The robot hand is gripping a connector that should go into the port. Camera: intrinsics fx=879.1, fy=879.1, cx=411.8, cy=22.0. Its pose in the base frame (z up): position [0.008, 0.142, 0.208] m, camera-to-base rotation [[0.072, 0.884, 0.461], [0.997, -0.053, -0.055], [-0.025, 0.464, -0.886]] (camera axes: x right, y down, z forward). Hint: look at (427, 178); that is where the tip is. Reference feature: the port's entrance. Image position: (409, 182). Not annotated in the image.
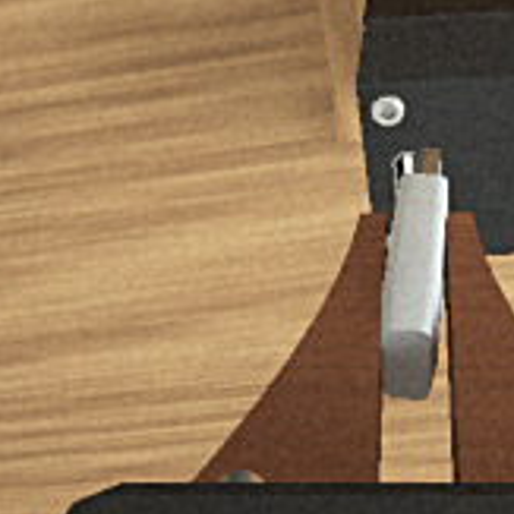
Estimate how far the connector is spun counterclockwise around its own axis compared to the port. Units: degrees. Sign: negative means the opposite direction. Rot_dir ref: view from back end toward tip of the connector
-4

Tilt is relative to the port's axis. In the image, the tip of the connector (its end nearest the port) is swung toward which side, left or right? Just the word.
right

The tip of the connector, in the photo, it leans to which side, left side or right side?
right

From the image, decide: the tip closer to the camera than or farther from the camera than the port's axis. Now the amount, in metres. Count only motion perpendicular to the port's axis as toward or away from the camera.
Closer, 0.0096 m

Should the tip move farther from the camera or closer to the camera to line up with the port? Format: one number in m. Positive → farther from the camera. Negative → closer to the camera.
0.0096

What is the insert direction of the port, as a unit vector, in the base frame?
[0.00, 0.00, -1.00]

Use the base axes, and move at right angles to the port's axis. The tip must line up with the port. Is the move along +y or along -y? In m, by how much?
-y, 0.0042 m

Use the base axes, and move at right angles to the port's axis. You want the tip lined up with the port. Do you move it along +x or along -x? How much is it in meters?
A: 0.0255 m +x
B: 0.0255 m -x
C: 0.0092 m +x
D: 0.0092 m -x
C

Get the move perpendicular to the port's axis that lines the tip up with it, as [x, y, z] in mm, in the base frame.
[9.2, -4.2, 0.0]

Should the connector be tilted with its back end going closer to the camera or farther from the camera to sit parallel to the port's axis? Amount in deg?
Closer, 1°

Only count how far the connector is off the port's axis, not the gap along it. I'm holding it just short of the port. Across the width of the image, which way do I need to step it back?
To the left.

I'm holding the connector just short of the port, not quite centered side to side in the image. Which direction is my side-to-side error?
Rightward.
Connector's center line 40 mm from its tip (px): (407, 358)
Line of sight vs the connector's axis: 38°
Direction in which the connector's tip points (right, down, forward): [0.08, -0.47, 0.88]
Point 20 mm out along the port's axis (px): (406, 254)
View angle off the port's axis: 38°
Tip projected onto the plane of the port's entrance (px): (427, 142)
